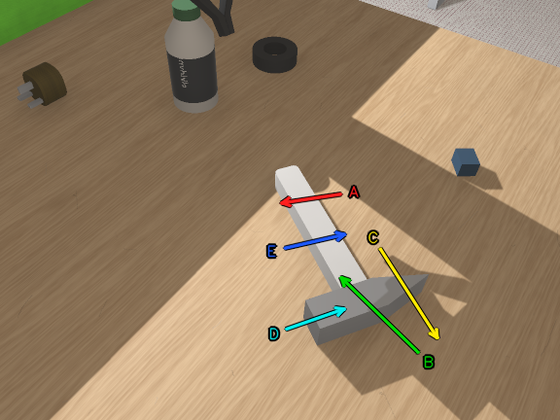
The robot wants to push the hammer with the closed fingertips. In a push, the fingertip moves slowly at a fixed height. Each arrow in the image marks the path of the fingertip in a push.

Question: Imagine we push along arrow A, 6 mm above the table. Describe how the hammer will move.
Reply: It slides, and turns counterclockwise by about 15° (seen from above).
